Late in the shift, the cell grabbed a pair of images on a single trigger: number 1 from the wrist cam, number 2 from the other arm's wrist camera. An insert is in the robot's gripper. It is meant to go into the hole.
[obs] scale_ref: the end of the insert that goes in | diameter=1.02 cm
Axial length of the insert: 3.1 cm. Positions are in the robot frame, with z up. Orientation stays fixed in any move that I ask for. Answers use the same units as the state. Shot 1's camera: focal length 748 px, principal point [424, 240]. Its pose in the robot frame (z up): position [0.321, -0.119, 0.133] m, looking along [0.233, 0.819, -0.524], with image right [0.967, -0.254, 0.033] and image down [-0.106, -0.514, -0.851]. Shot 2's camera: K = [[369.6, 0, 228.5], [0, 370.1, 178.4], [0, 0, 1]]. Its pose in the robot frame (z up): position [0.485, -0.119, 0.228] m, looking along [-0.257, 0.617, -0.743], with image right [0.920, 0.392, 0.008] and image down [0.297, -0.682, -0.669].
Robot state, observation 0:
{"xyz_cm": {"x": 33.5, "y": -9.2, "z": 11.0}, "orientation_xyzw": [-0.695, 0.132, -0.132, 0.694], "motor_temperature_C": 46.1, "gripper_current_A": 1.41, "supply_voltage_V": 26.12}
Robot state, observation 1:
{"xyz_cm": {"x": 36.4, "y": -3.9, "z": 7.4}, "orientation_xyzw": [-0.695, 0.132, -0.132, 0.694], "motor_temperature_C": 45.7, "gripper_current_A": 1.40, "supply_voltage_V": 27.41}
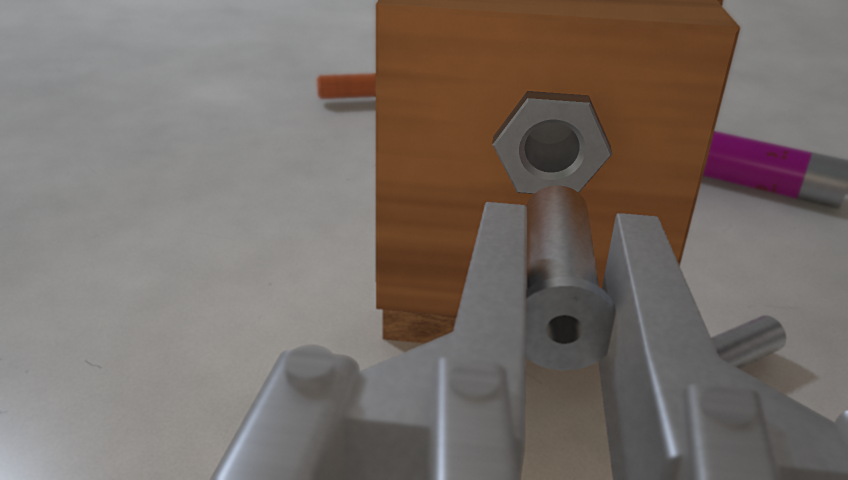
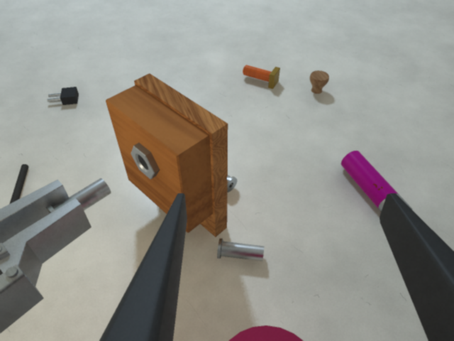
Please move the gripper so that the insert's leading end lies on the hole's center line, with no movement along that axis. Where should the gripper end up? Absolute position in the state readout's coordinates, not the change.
{"x": 36.4, "y": -3.9, "z": 7.4}
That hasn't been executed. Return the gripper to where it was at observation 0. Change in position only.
{"x": -2.9, "y": -5.3, "z": 3.6}
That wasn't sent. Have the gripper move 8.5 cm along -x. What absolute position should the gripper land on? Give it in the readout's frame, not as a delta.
{"x": 27.9, "y": -3.9, "z": 7.4}
